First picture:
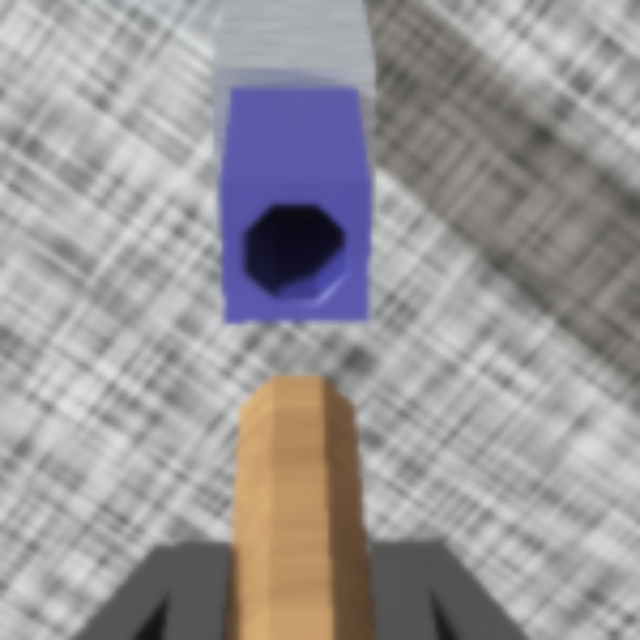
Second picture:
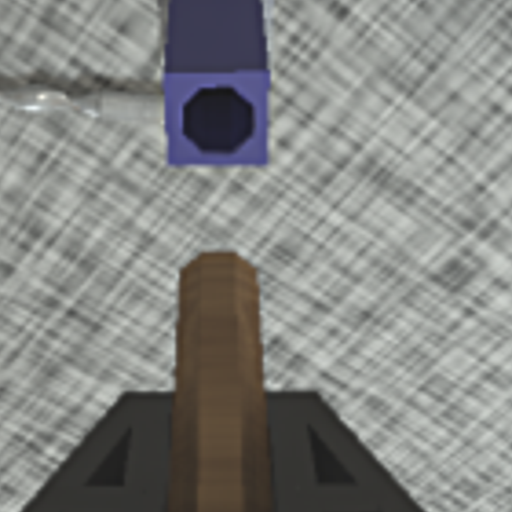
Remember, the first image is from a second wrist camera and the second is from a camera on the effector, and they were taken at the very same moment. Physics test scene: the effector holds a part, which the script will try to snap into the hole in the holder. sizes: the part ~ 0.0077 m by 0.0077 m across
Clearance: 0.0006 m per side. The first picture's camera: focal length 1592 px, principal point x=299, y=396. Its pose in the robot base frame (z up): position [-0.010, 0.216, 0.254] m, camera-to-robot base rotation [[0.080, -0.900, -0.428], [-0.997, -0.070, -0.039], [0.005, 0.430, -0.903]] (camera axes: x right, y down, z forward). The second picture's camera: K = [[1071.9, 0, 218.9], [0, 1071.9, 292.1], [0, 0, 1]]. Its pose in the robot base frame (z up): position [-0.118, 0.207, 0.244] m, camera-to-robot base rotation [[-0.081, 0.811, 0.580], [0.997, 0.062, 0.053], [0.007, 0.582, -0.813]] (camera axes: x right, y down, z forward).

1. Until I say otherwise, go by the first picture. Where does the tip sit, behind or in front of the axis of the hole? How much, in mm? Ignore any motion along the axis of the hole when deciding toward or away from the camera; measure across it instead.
0 mm
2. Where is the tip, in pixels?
x=297, y=426
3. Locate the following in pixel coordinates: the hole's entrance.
x=295, y=254
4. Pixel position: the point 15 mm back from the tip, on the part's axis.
x=299, y=541
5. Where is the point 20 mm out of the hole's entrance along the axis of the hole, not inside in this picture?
x=296, y=347
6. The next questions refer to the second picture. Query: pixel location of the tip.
x=218, y=282
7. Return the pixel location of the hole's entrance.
x=217, y=120
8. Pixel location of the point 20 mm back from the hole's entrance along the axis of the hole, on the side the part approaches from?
x=217, y=204
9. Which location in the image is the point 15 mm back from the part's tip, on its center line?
x=219, y=382
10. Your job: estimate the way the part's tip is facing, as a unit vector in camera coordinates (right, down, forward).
[-0.01, -0.58, 0.81]
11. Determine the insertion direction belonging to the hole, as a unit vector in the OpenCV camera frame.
[-0.01, -0.58, 0.81]
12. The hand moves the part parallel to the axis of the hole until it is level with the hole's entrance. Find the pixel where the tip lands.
x=216, y=124
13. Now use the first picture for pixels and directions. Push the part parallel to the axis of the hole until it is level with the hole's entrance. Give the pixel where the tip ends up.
x=296, y=249
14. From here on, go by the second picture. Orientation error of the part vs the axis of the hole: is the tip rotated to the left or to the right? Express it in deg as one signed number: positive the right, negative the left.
0.0
